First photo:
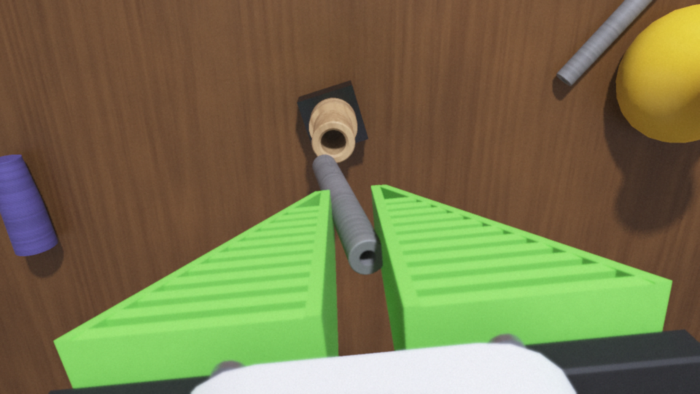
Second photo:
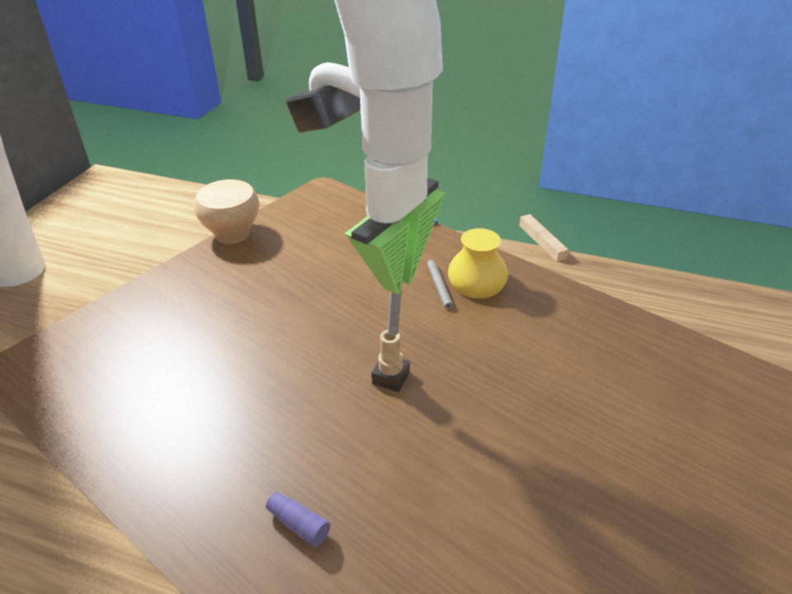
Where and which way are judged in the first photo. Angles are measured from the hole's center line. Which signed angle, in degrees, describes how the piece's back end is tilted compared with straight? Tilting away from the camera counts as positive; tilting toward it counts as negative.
-2°

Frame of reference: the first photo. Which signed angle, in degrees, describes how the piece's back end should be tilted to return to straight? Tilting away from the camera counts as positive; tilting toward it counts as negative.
+2°

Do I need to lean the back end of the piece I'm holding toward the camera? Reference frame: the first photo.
No.

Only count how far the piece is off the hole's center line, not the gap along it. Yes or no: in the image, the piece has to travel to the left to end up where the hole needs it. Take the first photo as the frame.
No

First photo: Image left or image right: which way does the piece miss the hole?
Image left

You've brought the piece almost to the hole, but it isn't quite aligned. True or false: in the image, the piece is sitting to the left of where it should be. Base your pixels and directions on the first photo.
True

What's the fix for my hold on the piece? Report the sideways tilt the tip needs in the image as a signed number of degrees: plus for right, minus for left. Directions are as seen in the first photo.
9°

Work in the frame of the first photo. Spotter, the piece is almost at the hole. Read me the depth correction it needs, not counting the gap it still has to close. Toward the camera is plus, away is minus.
+5.7 mm

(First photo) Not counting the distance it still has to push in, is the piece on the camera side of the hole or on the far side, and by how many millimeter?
On the far side, 5.7 mm.

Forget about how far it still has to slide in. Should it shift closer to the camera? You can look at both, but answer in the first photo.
Yes
